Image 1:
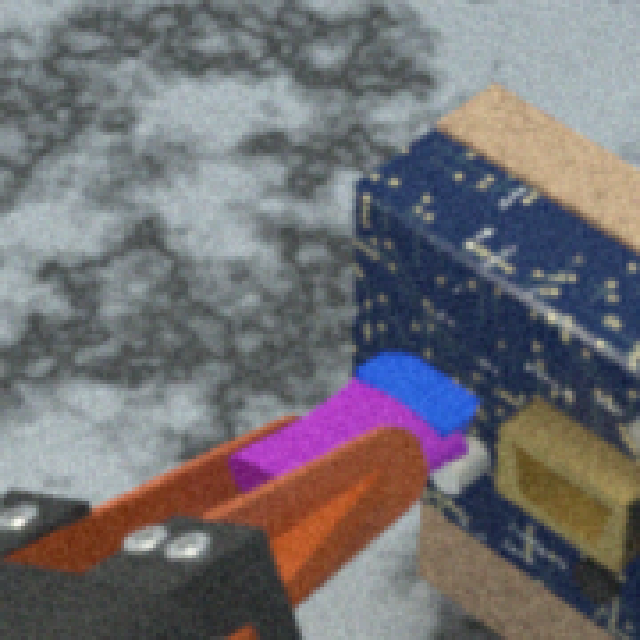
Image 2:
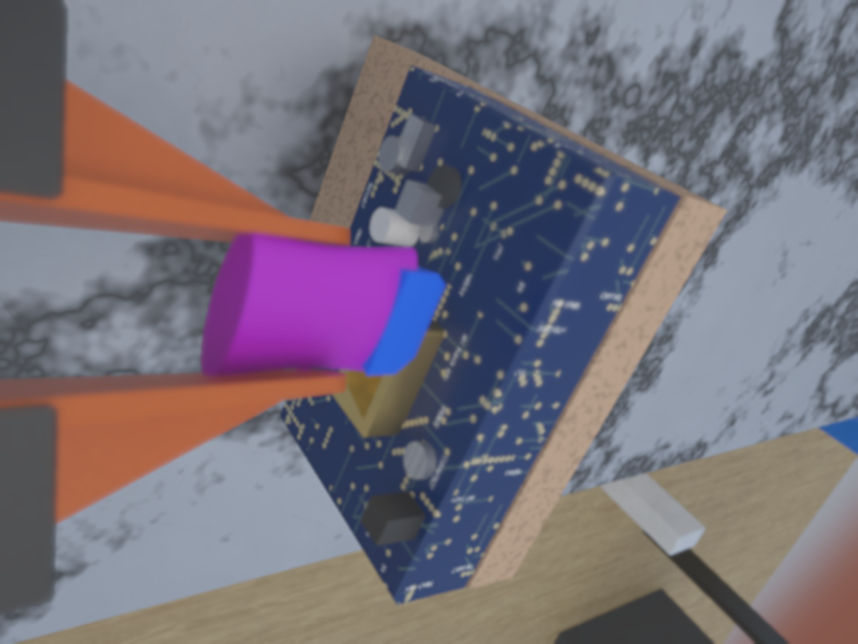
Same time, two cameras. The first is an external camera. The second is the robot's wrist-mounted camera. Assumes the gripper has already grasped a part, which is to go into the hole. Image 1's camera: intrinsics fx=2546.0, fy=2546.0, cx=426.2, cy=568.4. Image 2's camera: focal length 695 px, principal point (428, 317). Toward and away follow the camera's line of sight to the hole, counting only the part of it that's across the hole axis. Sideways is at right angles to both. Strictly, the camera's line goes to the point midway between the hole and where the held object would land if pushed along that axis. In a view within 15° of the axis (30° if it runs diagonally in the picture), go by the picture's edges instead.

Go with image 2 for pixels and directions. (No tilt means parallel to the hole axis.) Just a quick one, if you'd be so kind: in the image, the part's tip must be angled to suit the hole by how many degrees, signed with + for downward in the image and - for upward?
+2.8°
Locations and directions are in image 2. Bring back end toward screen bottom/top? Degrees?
Toward screen top, 2.8°
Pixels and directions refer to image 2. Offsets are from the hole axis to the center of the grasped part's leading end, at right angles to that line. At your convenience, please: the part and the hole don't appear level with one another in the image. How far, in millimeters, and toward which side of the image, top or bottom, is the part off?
Toward the top, 8.9 mm
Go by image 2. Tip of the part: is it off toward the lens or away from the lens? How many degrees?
Away from the lens, 4.9°
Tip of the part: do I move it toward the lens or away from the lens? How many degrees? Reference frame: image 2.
Toward the lens, 4.9°
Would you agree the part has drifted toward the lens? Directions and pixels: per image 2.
Yes
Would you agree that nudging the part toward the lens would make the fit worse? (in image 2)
Yes
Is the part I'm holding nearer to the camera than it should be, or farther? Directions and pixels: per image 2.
It's nearer than it should be.
